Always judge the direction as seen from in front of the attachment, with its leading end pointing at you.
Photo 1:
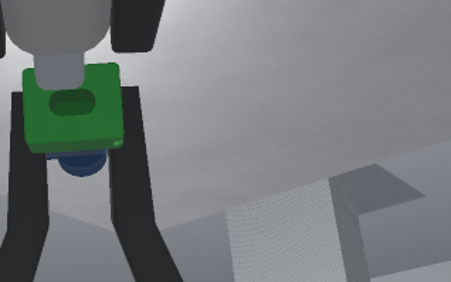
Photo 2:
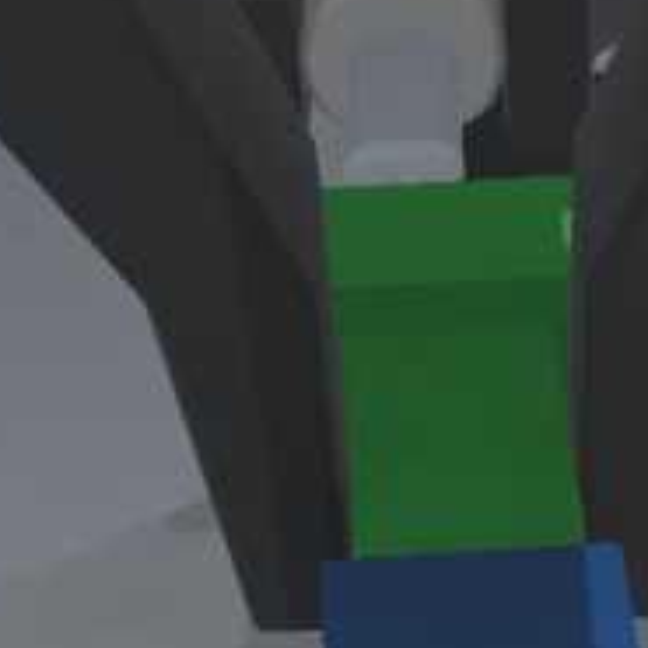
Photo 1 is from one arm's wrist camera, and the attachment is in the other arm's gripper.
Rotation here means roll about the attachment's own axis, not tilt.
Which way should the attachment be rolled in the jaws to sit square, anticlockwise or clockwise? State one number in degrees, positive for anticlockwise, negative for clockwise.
-0.7

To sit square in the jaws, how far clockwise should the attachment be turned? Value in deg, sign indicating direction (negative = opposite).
0.7
